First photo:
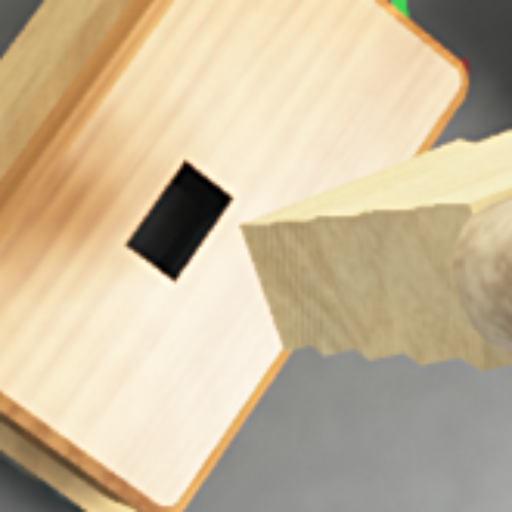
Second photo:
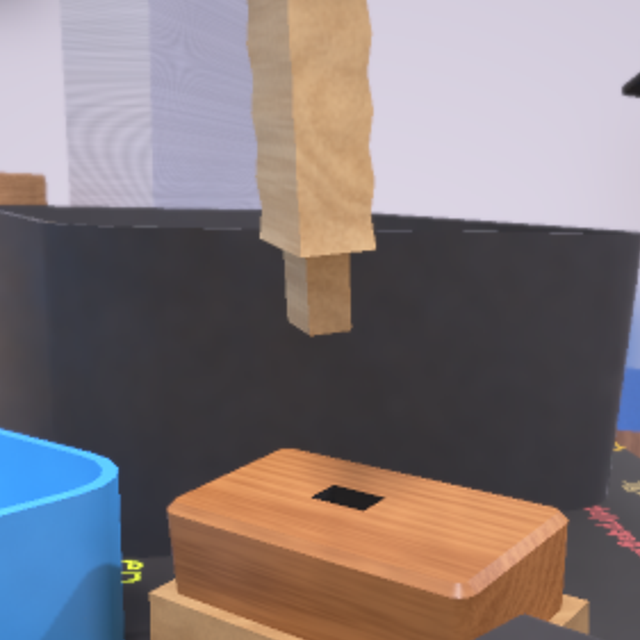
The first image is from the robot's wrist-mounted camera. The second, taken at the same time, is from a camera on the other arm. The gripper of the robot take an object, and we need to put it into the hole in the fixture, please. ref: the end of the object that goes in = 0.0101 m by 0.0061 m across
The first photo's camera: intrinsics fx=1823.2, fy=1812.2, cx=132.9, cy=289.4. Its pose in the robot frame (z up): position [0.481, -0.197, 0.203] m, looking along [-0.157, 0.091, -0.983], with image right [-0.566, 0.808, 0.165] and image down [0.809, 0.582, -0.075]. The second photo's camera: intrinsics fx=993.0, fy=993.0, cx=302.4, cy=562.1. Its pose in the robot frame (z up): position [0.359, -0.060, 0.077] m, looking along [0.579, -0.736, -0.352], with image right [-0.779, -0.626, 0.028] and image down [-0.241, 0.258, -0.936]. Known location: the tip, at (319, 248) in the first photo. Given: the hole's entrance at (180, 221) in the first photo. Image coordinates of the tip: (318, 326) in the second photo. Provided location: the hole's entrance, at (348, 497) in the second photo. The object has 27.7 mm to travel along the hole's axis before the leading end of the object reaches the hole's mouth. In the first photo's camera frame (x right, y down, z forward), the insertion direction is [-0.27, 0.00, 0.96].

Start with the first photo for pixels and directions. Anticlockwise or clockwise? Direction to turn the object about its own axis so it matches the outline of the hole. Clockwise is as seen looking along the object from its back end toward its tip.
anticlockwise
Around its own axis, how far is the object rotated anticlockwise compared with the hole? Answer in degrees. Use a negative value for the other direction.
-34
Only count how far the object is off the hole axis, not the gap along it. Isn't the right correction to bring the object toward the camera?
Yes
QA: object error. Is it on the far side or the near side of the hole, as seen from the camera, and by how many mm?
Far side, 3.1 mm
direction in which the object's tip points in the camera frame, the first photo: [-0.27, 0.00, 0.96]
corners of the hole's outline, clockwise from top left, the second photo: (309, 497), (333, 484), (386, 497), (363, 511)
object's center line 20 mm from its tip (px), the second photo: (311, 174)
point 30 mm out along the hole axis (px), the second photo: (341, 303)
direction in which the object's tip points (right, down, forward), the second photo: [0.05, 0.89, 0.44]
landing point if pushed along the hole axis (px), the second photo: (327, 506)
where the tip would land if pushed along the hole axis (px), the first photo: (214, 254)
